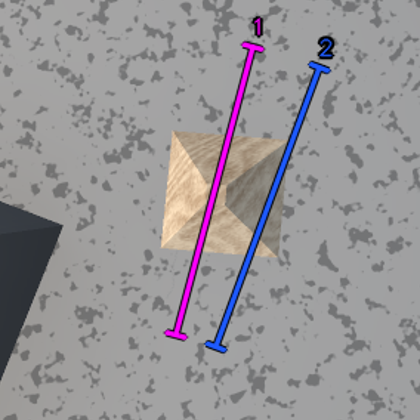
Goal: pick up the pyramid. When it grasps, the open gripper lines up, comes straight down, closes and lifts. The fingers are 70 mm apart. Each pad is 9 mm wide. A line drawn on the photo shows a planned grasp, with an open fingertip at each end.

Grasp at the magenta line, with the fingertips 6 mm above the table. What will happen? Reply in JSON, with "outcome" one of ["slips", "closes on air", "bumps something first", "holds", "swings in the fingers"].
{"outcome": "slips"}
